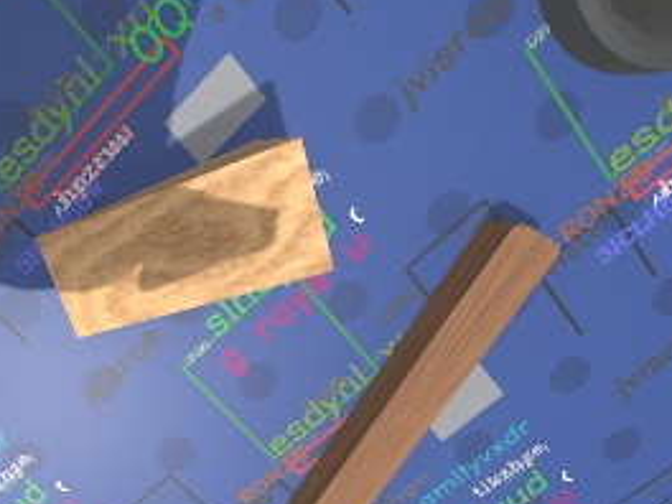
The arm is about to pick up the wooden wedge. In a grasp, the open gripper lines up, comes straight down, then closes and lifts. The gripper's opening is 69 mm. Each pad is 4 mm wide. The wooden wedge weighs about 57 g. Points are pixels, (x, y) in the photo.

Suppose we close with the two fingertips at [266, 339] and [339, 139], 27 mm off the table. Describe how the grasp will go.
It slips out as the fingers close.
